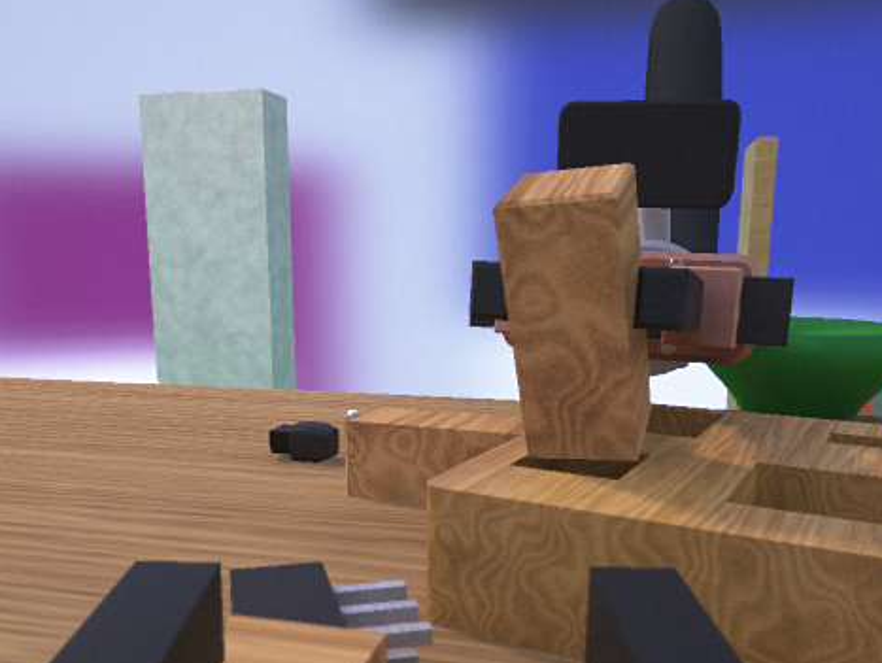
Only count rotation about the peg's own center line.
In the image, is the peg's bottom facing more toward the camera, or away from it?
Away
